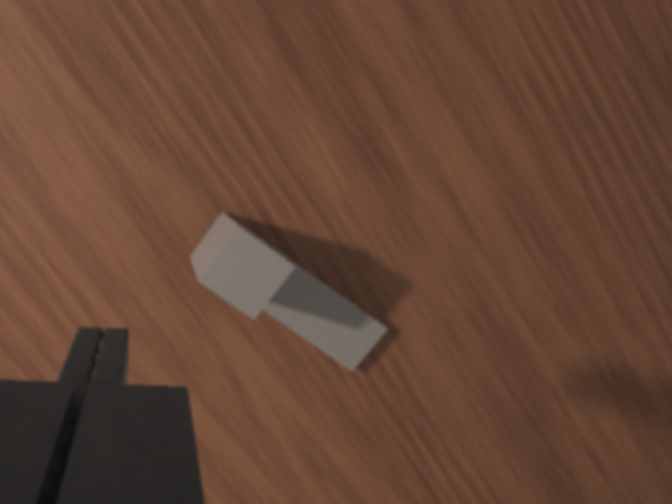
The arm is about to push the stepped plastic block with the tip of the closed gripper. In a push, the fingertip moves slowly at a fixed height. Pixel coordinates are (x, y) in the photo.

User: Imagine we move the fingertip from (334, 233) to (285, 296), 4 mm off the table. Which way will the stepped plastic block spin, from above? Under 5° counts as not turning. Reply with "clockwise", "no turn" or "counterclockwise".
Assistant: clockwise
